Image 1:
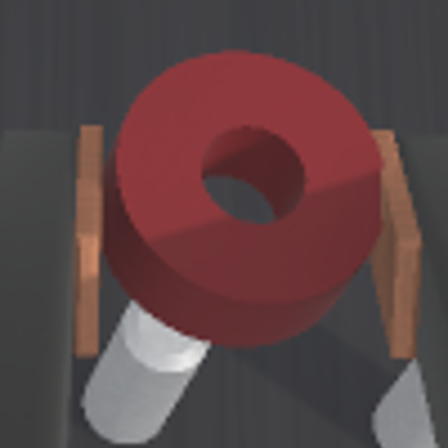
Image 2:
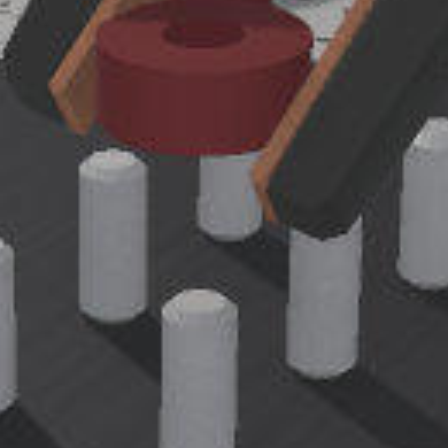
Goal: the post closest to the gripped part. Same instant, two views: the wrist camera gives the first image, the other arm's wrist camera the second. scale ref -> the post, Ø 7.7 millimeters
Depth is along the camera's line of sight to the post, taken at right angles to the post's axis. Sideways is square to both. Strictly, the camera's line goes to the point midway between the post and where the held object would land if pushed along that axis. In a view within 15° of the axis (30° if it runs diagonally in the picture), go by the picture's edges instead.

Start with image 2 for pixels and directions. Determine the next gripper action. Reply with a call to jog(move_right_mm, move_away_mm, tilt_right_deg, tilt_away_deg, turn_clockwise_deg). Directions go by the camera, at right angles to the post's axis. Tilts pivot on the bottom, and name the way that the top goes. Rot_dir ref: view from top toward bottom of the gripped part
jog(0.0, 0.1, 0, 0, 0)
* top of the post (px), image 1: (169, 325)
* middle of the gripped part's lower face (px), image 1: (226, 223)
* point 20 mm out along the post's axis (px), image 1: (226, 223)
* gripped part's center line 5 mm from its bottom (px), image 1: (242, 195)
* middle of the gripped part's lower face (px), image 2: (202, 117)
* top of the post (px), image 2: (199, 300)
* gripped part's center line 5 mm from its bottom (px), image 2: (202, 69)
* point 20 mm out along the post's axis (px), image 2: (202, 116)
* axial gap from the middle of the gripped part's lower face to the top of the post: 19.9 mm
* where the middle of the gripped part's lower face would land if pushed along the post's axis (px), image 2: (199, 301)
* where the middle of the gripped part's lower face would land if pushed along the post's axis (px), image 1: (169, 324)
